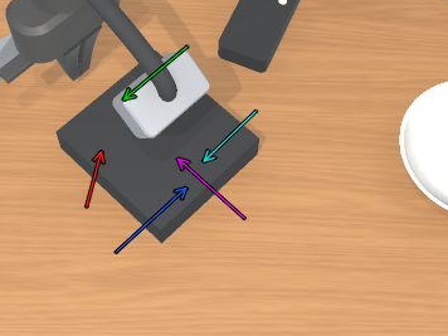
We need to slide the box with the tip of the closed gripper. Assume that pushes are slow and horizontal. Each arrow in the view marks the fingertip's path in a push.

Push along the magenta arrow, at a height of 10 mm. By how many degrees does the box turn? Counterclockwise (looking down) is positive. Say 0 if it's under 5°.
0
